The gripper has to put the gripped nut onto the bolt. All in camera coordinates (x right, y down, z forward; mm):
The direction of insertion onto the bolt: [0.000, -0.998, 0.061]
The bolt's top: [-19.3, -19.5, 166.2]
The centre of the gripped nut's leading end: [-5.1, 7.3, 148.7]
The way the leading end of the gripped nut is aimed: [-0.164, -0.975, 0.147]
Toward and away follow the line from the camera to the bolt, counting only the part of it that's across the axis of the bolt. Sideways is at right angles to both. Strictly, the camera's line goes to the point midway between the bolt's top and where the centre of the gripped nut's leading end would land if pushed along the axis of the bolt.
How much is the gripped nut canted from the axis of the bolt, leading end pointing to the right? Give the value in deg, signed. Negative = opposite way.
-9
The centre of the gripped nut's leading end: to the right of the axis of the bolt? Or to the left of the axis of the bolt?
Right
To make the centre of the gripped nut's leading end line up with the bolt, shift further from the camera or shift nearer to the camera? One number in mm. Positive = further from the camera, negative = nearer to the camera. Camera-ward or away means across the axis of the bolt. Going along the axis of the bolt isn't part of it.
17
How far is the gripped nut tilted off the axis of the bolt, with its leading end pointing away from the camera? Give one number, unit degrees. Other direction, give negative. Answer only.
6
